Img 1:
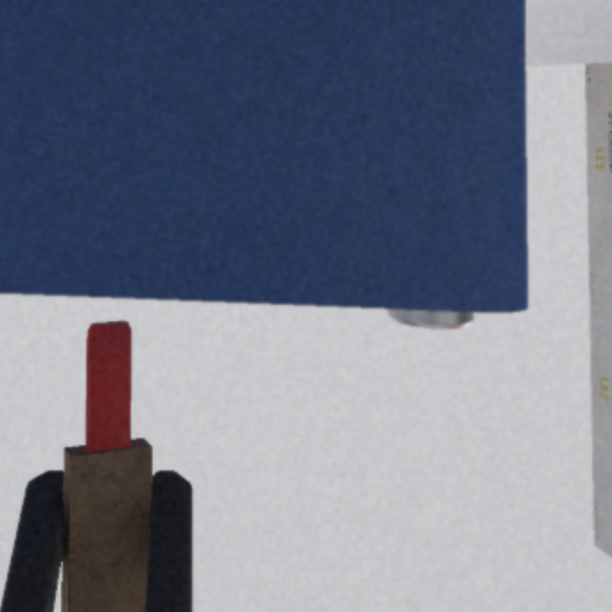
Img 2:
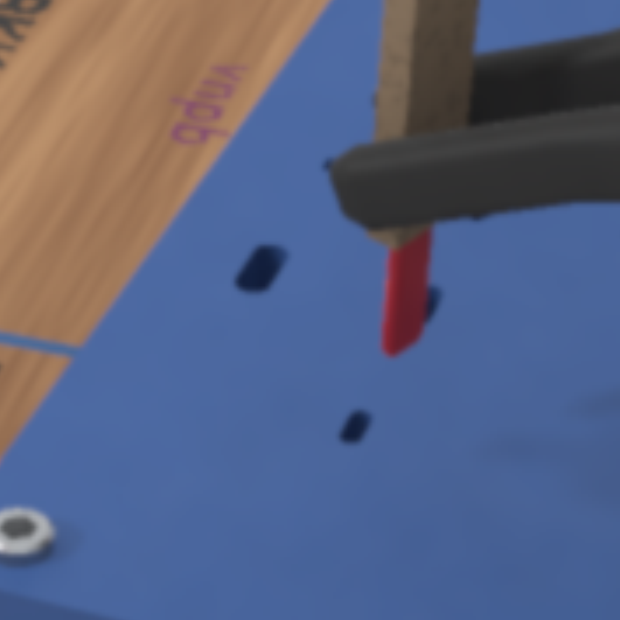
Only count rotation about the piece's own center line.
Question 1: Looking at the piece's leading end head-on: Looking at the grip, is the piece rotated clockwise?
No

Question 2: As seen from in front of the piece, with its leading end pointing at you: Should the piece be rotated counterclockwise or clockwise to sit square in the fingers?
Clockwise

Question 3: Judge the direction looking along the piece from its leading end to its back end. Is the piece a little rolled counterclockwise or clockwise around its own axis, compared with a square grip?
Counterclockwise

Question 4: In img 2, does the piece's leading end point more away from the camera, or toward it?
Away

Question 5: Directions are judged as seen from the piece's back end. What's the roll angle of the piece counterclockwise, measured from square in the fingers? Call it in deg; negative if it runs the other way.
-21
